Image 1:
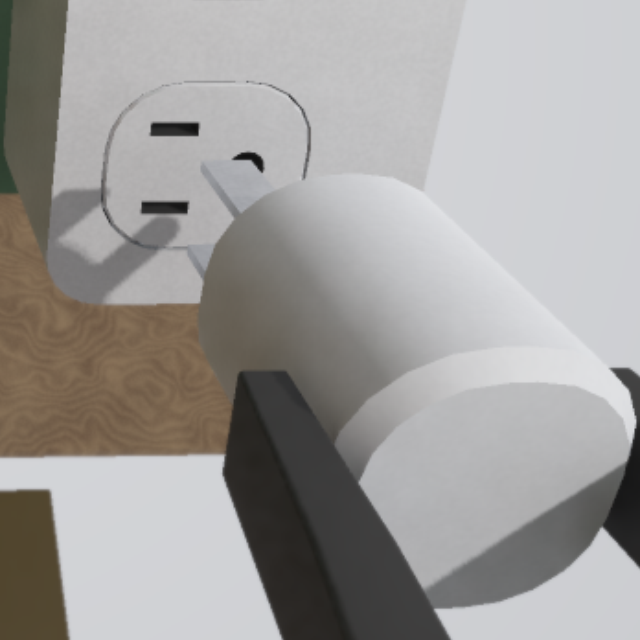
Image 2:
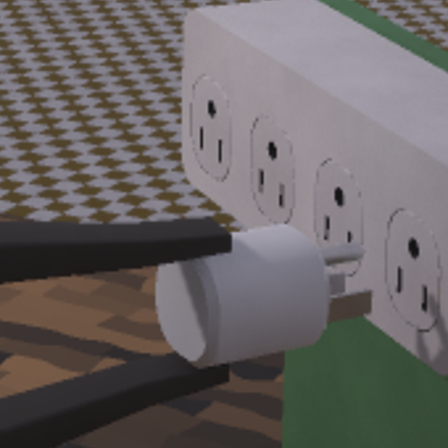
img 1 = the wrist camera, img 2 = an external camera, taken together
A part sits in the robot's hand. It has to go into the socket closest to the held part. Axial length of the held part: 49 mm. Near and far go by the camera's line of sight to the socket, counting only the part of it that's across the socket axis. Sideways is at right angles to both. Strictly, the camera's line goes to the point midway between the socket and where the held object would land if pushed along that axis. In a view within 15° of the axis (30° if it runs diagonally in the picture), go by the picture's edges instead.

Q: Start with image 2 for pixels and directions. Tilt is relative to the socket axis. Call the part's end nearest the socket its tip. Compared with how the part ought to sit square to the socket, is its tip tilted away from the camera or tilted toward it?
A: Away from the camera
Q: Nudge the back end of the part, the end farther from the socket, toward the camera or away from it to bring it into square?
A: Away from it
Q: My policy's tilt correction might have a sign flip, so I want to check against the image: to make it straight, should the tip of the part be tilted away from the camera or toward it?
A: The tip should be tilted toward the camera.
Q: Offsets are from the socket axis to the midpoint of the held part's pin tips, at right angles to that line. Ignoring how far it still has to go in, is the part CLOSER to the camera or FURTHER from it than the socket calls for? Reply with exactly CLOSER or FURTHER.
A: FURTHER
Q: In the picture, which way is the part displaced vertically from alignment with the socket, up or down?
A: Up
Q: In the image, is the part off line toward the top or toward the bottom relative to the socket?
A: Toward the top
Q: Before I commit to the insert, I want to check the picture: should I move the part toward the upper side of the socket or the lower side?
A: Move it toward the lower side in the picture.
